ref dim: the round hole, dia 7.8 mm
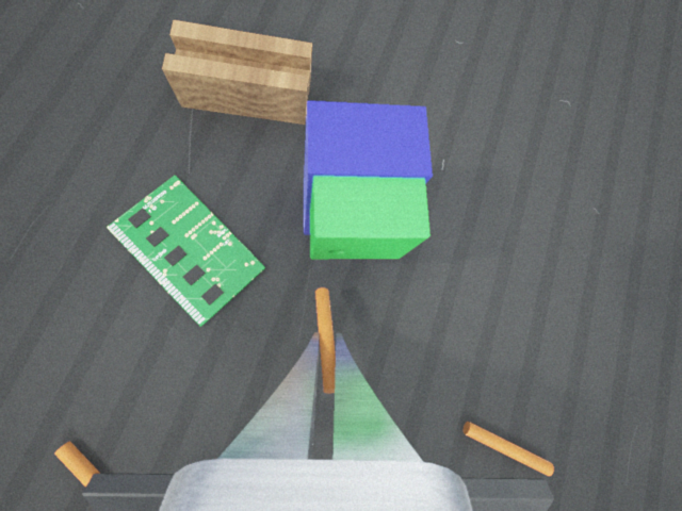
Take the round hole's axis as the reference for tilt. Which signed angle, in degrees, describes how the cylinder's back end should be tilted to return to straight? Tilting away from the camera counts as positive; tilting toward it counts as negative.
+25°

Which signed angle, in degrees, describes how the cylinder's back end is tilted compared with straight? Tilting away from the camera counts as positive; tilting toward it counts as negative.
-25°

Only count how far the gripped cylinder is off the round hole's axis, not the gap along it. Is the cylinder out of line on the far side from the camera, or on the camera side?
On the far side from the camera, 37.0 mm.

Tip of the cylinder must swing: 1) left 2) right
2

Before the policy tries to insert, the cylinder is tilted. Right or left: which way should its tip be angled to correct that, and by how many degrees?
Right, 4 degrees

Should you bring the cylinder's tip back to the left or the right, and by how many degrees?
The right, 4°

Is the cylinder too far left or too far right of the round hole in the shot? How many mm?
Left, 7.6 mm
